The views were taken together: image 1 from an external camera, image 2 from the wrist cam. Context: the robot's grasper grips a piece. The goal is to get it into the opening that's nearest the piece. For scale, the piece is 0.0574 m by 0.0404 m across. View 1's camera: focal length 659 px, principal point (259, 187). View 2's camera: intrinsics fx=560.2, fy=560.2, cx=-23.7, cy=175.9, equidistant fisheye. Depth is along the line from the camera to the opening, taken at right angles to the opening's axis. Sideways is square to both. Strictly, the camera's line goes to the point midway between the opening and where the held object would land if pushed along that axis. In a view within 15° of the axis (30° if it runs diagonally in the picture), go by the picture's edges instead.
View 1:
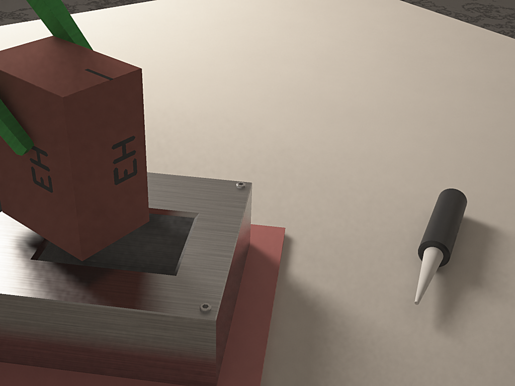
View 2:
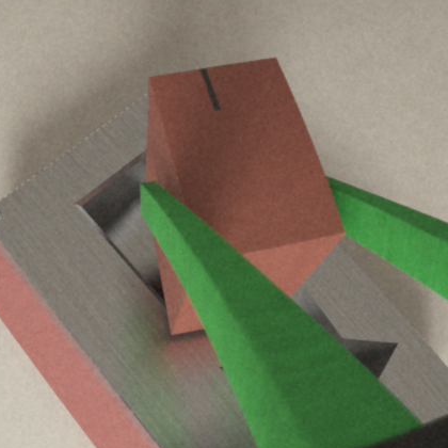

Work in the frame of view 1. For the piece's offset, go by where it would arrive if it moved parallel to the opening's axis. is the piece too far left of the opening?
yes
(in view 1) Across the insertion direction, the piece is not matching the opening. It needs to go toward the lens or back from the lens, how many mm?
Toward the lens, 8 mm.
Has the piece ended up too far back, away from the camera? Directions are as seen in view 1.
Yes
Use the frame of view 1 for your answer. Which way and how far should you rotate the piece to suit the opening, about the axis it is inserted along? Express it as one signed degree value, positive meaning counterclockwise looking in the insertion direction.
+30.0°
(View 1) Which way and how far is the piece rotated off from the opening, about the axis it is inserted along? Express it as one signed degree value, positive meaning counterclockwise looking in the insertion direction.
-30.0°
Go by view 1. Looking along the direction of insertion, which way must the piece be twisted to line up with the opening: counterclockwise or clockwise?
counterclockwise
